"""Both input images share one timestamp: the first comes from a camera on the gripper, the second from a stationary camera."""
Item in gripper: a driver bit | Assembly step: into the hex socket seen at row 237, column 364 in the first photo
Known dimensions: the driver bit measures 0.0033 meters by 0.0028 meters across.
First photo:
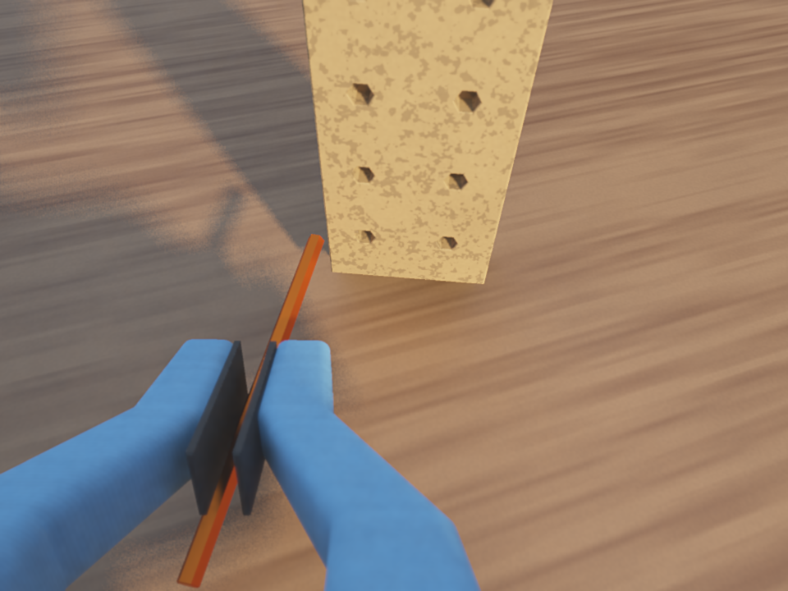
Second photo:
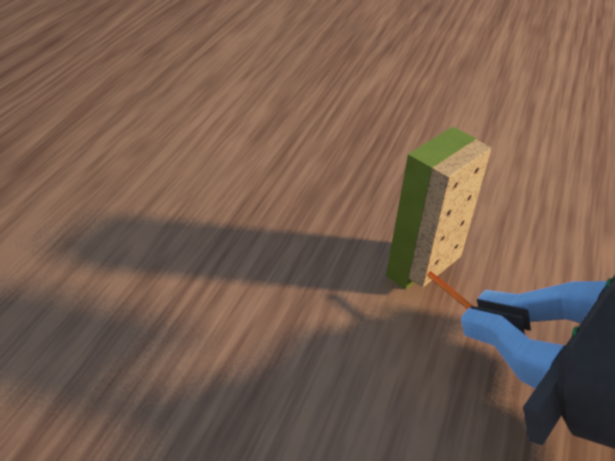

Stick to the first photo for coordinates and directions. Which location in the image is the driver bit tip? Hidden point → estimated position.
(316, 238)

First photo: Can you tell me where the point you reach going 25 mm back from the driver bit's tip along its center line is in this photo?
(276, 347)

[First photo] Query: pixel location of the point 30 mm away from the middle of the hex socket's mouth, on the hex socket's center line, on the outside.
(343, 368)

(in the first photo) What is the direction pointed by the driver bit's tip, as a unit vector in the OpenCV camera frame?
[0.19, -0.80, 0.57]

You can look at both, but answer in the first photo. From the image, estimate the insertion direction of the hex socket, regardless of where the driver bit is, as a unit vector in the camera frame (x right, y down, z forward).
[0.08, -0.79, 0.61]

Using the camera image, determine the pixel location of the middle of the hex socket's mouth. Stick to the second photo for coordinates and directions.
(436, 263)

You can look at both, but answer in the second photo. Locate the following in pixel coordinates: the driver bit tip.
(428, 273)

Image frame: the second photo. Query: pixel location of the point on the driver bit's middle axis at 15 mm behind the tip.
(452, 292)

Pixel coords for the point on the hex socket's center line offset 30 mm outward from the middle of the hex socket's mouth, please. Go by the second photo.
(488, 296)

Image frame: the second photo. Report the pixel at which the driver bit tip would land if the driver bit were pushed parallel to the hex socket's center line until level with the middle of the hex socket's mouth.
(425, 270)

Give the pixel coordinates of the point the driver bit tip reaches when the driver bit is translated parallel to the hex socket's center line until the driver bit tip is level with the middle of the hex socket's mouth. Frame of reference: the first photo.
(318, 230)

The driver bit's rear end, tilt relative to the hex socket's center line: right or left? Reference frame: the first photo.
left

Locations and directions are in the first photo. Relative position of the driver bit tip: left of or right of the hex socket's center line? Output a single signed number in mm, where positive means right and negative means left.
-9

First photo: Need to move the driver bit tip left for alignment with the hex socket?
no

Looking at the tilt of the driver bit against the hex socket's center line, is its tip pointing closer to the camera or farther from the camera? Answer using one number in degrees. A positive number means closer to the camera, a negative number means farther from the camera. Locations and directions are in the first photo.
3

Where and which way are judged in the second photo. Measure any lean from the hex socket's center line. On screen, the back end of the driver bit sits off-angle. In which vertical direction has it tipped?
Down

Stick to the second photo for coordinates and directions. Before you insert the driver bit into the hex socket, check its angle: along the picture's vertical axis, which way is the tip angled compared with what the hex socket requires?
Up

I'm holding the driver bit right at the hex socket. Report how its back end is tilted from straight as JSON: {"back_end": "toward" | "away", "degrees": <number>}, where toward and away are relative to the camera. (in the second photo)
{"back_end": "toward", "degrees": 3}

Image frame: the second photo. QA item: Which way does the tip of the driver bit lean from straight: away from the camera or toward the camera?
The tip leans 3° away from the camera.
